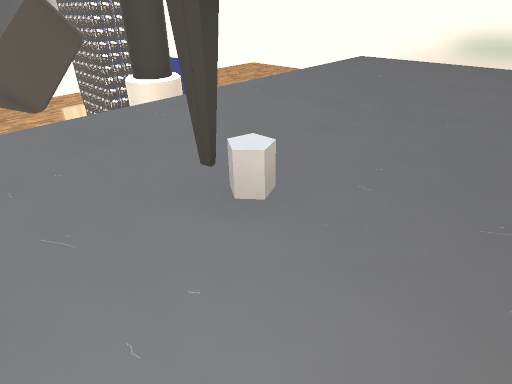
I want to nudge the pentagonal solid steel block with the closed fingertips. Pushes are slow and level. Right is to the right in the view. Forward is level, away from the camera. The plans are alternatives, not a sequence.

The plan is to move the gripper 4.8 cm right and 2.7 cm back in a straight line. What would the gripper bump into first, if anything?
Nothing

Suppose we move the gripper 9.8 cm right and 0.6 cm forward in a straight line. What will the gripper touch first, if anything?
The pentagonal solid steel block

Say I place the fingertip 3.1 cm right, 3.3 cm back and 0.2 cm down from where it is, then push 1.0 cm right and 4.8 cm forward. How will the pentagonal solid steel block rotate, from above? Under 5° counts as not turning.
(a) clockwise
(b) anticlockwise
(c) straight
b

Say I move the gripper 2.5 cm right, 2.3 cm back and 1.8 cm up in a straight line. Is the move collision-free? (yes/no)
yes

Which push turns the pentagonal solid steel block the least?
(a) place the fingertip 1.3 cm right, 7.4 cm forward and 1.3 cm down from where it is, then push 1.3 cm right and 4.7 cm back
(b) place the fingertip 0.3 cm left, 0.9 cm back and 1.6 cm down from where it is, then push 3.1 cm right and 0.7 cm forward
(a)

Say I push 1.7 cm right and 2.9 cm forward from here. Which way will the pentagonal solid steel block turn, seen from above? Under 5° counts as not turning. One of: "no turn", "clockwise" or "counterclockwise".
clockwise

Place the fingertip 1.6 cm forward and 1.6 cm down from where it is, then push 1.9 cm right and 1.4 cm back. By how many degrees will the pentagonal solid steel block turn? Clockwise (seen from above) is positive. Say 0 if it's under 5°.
-26

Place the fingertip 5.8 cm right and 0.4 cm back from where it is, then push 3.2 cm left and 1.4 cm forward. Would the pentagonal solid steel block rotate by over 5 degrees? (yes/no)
yes

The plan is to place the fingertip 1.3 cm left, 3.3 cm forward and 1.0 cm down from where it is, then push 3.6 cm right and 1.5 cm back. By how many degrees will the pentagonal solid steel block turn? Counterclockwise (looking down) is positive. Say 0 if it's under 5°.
0

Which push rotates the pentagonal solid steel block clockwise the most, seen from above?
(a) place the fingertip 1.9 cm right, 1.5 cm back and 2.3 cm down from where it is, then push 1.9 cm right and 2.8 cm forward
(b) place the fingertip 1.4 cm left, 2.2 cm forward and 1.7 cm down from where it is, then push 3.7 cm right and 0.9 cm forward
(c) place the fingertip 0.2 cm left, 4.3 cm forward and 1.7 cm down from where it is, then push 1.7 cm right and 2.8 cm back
(b)

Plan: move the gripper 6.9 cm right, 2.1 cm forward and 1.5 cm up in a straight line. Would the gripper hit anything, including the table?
Yes
